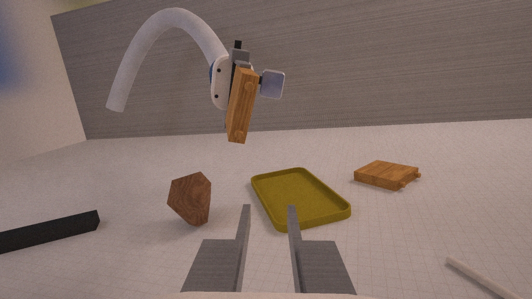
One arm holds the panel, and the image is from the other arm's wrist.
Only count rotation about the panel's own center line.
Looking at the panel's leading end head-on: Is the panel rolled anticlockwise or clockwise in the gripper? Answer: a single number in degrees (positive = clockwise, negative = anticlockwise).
5
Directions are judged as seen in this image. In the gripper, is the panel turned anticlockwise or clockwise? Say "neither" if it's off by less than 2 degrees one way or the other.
clockwise
